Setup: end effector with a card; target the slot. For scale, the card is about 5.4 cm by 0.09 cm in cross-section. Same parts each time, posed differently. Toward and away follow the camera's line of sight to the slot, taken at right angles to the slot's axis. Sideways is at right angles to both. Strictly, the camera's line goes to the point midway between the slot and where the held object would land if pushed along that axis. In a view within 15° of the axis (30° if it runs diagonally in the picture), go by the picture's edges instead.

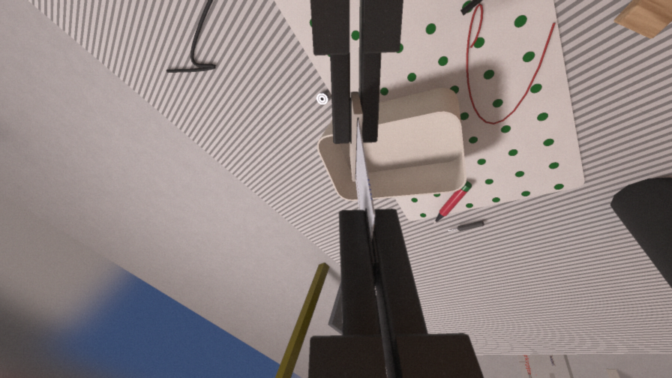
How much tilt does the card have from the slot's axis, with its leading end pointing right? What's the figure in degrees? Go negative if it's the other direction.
0
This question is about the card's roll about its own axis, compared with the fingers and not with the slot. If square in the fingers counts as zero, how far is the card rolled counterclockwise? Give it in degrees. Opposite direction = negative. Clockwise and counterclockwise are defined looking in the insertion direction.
0
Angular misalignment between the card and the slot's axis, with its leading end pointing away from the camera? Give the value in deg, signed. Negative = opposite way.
0
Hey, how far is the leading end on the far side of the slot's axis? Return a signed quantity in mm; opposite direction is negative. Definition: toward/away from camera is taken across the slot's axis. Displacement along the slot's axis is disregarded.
0.0
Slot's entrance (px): (357, 151)
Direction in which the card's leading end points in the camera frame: [0.00, -0.67, 0.74]
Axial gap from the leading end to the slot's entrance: 2.3 mm

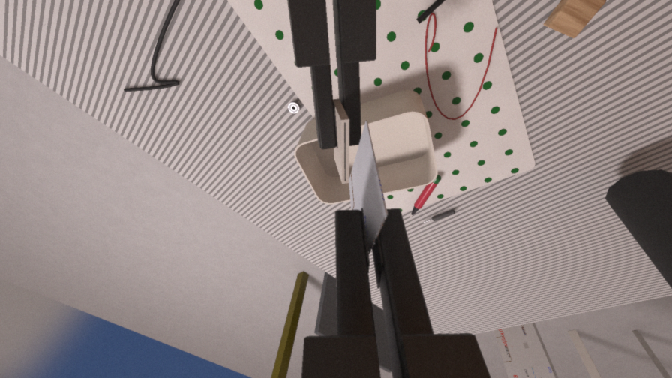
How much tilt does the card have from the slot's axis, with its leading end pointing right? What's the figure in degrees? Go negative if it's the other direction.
9
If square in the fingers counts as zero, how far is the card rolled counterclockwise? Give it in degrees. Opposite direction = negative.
-12
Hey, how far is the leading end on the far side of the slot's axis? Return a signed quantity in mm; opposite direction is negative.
-5.2
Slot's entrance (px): (345, 154)
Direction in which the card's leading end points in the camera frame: [0.00, -0.67, 0.74]
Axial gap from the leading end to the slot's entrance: 11.3 mm

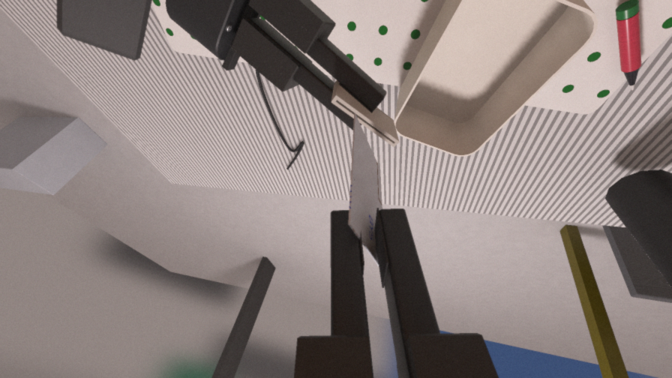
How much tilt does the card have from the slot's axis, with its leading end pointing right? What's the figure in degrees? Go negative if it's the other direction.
3
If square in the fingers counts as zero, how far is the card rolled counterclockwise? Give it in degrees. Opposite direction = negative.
23
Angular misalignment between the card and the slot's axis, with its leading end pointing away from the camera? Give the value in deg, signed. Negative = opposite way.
-9
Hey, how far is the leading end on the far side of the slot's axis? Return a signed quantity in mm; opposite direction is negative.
11.0
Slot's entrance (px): (366, 122)
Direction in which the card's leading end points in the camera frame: [0.09, -0.76, 0.65]
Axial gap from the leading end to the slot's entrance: 11.3 mm

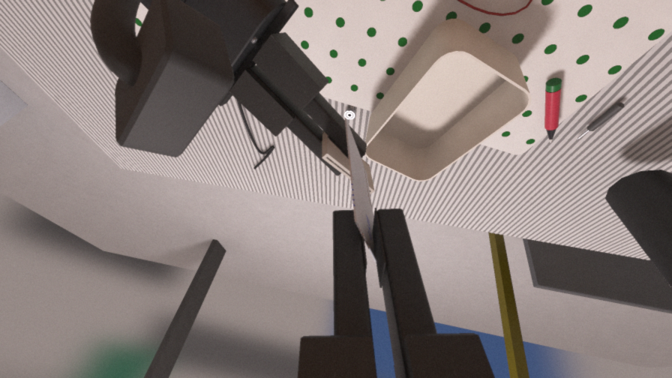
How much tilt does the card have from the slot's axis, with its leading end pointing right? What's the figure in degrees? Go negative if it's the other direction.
1
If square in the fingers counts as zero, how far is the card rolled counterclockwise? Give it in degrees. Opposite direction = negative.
18
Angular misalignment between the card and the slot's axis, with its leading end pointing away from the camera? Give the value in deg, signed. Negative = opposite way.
-3
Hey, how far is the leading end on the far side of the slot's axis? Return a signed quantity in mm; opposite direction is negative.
-33.3
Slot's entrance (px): (349, 175)
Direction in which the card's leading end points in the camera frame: [-0.02, -0.72, 0.69]
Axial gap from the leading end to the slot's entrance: 10.2 mm

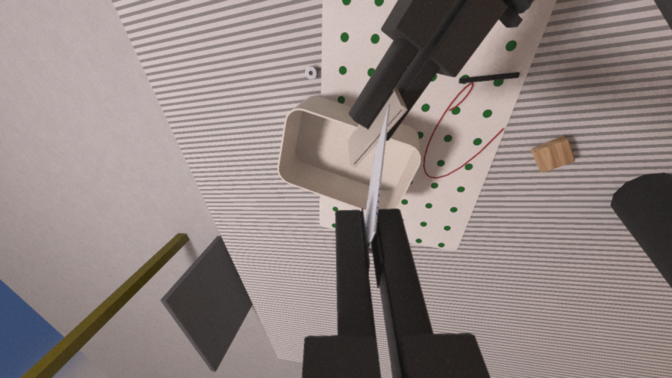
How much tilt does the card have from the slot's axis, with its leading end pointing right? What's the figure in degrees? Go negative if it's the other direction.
15
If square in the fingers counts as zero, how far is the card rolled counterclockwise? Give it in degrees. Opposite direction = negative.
-5
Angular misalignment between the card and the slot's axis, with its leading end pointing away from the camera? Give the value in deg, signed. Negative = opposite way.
-10
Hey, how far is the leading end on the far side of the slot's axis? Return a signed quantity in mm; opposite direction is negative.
-7.5
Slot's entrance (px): (376, 139)
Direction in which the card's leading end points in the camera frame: [0.19, -0.82, 0.54]
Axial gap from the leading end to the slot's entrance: 9.5 mm

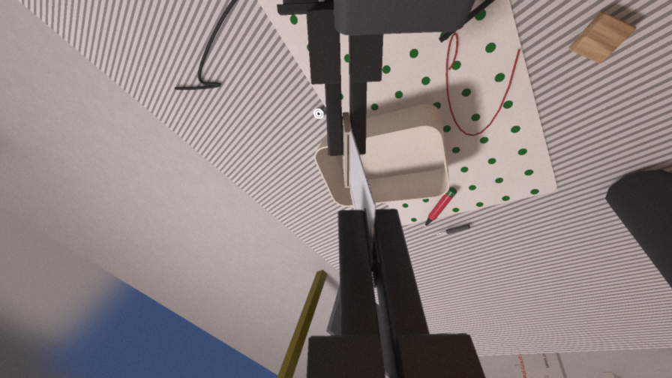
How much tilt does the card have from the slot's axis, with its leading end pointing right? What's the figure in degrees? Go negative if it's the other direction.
-3
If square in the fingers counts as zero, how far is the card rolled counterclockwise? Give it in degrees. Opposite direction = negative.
0
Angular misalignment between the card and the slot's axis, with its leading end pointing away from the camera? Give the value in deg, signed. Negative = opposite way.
5
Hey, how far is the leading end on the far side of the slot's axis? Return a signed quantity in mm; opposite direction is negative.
-18.6
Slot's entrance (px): (348, 162)
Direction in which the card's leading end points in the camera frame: [-0.06, -0.57, 0.82]
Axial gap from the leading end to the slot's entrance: 28.5 mm

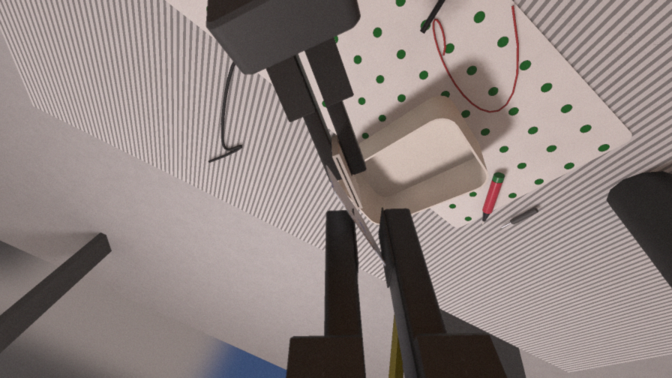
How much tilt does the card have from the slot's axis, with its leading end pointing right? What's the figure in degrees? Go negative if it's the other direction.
-5
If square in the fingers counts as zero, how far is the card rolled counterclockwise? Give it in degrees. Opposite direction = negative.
32
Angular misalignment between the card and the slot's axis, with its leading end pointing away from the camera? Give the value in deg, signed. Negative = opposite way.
21
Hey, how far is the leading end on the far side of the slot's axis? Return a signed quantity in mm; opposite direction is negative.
-2.5
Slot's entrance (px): (348, 183)
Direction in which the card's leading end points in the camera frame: [-0.06, -0.23, 0.97]
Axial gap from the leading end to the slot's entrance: 16.5 mm

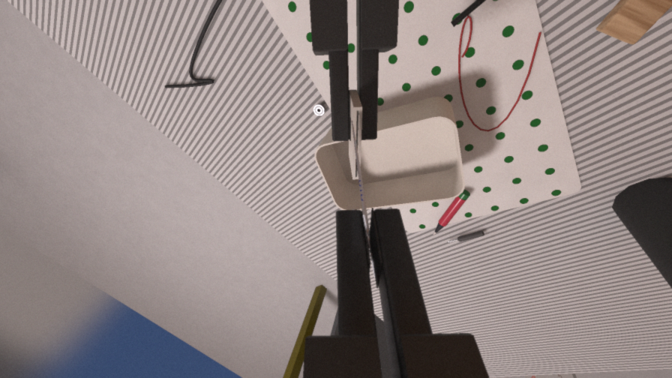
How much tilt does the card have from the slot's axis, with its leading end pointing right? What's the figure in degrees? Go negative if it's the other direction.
2
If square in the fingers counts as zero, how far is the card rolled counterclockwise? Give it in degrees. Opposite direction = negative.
9
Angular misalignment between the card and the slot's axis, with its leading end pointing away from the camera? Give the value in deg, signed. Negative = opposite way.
-4
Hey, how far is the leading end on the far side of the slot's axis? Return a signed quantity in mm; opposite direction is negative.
3.7
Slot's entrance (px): (357, 146)
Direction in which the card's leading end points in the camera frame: [0.00, -0.67, 0.74]
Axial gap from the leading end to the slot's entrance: 2.8 mm
